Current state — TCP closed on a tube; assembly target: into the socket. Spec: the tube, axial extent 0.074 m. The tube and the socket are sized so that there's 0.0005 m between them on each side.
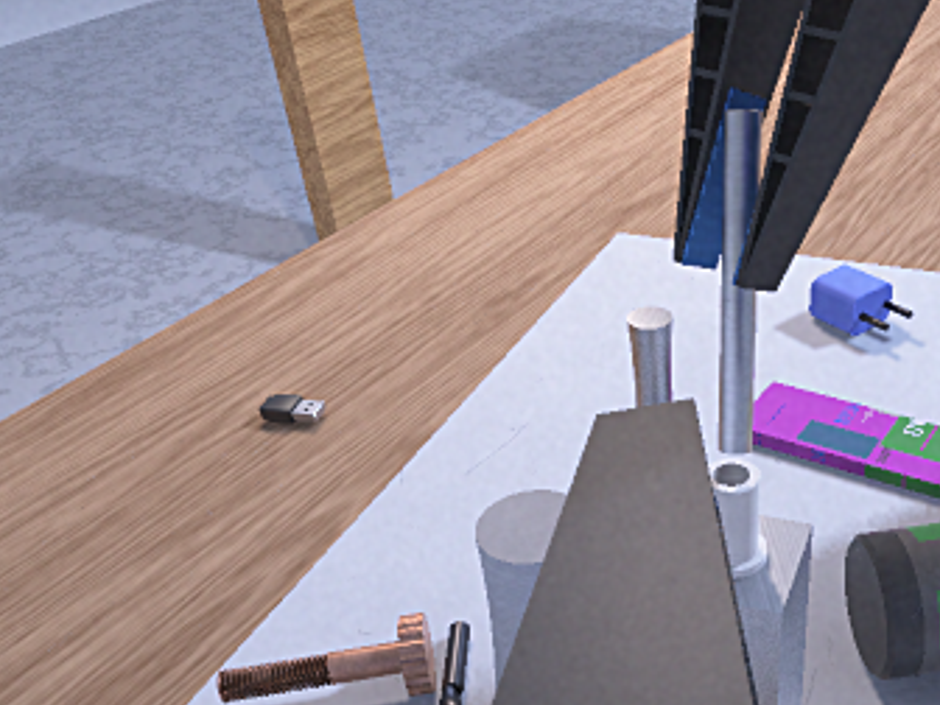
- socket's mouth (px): (731, 474)
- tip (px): (735, 450)
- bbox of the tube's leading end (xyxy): [717, 445, 752, 454]
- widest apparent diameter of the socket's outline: 38 px
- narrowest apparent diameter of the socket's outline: 23 px
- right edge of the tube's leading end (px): (752, 450)
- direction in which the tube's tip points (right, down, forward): [-0.01, 0.96, 0.30]
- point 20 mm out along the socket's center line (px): (731, 403)
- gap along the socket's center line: 7.0 mm
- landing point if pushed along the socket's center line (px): (735, 474)

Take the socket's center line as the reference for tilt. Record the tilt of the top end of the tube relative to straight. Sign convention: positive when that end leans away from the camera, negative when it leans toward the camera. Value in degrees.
21°

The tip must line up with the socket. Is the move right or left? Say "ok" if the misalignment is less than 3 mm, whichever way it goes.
ok

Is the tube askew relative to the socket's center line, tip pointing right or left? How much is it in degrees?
left, 1°
